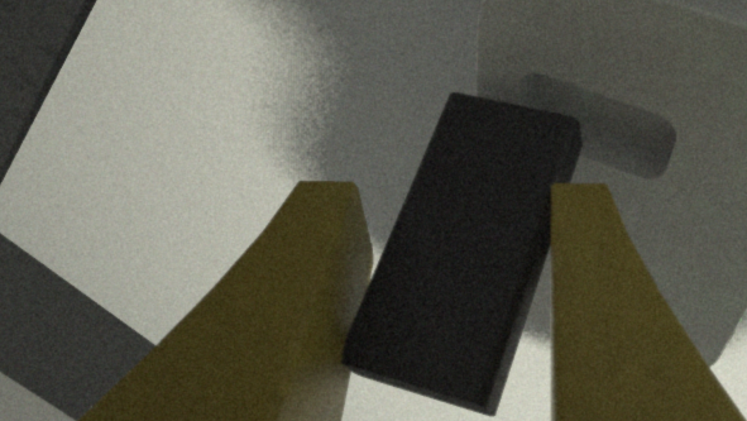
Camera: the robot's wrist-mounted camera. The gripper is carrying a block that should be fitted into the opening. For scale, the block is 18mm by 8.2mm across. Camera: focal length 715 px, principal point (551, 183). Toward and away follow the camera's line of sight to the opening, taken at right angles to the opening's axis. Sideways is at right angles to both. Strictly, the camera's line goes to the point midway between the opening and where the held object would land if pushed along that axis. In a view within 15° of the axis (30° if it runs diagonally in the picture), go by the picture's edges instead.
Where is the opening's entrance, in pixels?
(592, 127)
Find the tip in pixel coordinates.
(516, 119)
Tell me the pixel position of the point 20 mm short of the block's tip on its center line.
(465, 257)
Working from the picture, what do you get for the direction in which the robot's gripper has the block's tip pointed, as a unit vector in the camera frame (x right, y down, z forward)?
[0.29, -0.87, 0.40]
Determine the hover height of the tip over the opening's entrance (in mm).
3.1 mm
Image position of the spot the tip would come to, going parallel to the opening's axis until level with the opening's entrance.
(526, 105)
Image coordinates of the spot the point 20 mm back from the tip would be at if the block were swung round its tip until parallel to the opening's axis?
(445, 228)
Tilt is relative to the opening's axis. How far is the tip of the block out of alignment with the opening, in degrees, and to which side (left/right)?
10.6 degrees, left
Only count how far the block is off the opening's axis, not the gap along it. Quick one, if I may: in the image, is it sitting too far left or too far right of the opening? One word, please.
left
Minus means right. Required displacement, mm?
-9.1 mm
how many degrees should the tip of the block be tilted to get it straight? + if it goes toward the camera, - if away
-13.9°
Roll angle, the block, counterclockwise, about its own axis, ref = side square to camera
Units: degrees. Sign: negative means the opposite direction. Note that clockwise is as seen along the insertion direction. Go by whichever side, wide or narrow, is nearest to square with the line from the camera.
18.1
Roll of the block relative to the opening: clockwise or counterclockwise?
Counterclockwise
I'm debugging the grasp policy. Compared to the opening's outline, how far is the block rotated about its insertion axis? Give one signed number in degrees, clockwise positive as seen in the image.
-5.6°
